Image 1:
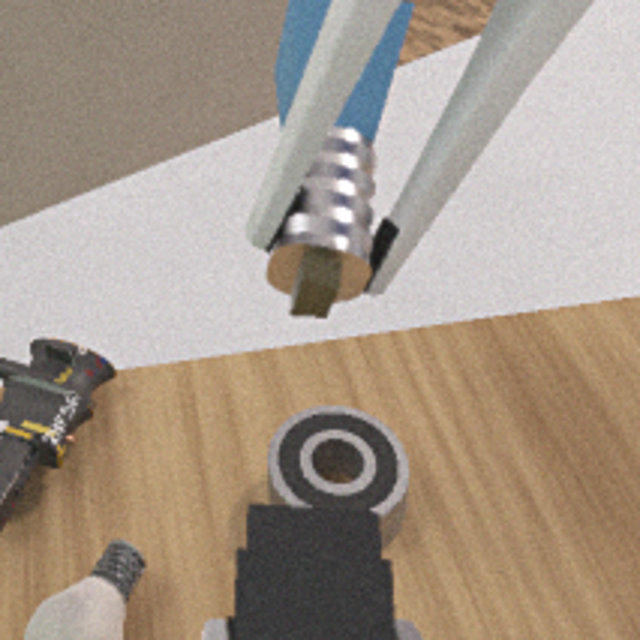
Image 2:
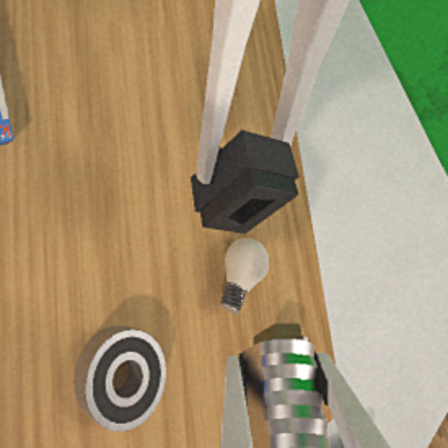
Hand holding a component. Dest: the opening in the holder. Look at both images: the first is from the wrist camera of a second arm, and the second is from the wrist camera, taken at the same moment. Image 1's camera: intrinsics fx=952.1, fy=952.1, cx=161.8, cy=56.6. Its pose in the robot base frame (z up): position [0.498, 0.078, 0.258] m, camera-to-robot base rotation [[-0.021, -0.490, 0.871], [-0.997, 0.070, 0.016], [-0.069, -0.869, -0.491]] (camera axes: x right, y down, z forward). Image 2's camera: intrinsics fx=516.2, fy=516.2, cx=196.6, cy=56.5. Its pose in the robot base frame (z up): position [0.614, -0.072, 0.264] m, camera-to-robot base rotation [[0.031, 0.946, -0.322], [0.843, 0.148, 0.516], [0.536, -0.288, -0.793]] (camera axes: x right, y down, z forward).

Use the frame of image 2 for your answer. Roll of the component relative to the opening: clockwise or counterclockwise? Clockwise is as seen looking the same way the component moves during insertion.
counterclockwise
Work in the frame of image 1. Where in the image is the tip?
(314, 301)
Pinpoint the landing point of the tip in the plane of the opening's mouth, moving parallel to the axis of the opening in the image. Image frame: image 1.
(315, 528)
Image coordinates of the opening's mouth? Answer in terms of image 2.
(249, 212)
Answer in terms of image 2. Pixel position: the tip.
(273, 331)
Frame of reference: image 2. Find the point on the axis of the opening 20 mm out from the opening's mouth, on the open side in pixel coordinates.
(260, 262)
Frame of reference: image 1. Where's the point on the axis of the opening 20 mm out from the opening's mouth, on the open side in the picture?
(311, 416)
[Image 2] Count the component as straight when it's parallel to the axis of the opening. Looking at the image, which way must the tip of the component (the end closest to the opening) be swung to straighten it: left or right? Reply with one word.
left
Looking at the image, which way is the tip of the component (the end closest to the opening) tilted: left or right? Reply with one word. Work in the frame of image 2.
right
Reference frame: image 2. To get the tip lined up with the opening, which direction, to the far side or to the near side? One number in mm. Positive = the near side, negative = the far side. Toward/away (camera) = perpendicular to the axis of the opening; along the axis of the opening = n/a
-1
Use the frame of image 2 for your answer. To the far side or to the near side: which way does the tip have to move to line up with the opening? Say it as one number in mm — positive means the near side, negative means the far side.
-1
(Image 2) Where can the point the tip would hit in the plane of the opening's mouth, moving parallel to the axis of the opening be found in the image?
(248, 211)
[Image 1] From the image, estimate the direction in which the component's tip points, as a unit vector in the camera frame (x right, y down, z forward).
[-0.19, 0.77, -0.61]
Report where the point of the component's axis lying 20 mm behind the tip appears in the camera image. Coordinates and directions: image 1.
(322, 217)
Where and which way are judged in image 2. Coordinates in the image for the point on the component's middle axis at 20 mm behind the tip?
(282, 401)
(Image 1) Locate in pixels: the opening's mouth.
(312, 529)
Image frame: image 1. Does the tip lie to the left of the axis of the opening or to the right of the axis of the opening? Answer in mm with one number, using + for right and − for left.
1
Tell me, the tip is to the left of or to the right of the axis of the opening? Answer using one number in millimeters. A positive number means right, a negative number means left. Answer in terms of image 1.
1
